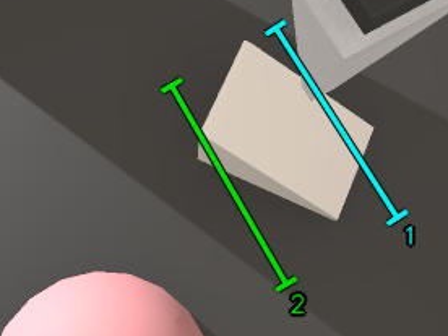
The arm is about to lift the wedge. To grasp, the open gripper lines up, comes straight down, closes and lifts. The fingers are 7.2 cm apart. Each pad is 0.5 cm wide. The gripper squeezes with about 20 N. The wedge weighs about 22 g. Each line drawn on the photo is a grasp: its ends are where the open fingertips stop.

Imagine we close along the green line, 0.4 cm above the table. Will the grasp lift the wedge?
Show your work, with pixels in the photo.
Open fingertips: (171, 85) and (286, 284)
Way in: clear.
The fingers overlap it by 2.4 cm from their tips.
They meet a corner or a slope.
That's too steep for friction to hold.
Answer: No
